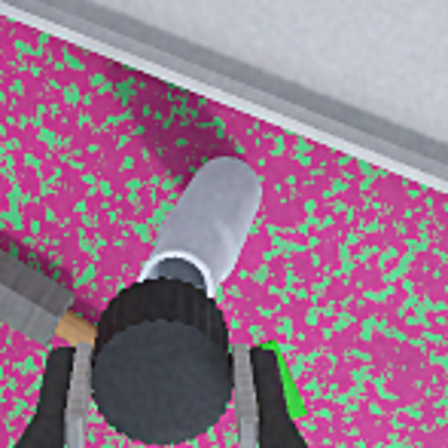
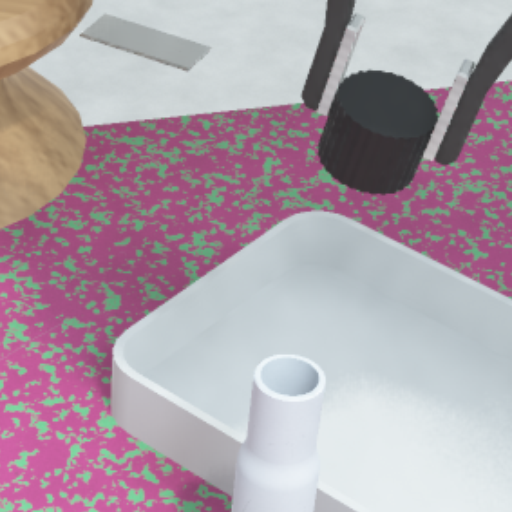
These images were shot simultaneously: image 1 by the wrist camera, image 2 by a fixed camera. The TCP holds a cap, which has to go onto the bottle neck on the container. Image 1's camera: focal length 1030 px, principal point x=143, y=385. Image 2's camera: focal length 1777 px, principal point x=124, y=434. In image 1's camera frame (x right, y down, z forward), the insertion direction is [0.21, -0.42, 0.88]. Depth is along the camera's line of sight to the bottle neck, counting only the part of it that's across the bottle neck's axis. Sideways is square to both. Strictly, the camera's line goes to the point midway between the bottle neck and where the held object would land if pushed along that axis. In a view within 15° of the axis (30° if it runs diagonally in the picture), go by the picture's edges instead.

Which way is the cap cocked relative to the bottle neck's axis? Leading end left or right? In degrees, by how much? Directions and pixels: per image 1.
11.5 deg left

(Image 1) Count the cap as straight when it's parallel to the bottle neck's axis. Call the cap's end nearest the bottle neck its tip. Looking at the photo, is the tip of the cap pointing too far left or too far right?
It's pointing too far left.

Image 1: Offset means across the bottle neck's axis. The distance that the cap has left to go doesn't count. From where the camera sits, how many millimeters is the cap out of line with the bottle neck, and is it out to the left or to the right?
1.9 mm, to the right

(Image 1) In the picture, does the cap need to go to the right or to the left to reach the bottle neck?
It needs to go to the left.

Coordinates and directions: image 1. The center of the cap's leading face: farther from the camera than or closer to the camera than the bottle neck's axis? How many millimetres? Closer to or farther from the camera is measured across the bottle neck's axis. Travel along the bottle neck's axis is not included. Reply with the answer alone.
12.3 mm closer
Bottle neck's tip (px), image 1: x=175, y=287
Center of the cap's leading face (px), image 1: x=162, y=338
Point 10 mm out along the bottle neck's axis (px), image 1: x=165, y=305
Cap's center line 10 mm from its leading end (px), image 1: x=161, y=370
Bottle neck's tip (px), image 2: x=289, y=376
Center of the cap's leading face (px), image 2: x=366, y=159
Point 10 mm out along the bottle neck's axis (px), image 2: x=294, y=339
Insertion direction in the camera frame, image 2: [-0.04, 0.74, 0.67]
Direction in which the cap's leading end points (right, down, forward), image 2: [-0.19, 0.63, 0.75]
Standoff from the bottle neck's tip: 49.0 mm
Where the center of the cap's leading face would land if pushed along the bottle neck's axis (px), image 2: x=336, y=356
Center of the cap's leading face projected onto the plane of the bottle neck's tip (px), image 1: x=212, y=238
